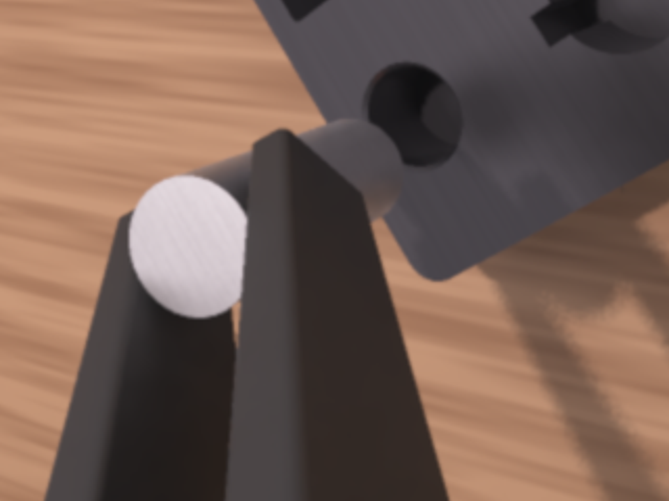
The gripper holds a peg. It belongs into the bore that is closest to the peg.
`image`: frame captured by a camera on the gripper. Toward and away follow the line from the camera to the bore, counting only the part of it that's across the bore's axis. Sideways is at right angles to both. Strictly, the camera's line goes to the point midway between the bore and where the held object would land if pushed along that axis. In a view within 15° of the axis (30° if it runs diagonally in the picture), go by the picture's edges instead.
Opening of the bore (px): (410, 117)
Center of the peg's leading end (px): (352, 171)
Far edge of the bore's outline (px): (370, 134)
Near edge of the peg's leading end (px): (398, 152)
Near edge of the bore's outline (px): (453, 98)
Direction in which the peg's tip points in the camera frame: [0.44, -0.04, 0.89]
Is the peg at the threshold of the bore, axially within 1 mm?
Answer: No
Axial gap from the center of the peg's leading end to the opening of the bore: 2.3 cm
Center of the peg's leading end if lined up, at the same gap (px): (340, 145)
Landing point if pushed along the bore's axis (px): (422, 140)
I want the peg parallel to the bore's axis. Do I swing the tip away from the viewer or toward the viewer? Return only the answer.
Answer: Toward
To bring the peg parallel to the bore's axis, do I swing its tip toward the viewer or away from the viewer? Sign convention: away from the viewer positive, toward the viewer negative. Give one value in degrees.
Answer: -11
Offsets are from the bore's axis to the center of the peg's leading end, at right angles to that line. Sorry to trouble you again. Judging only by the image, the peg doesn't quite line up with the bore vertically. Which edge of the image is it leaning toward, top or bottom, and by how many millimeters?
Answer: Bottom, 4 mm
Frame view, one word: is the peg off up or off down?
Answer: down
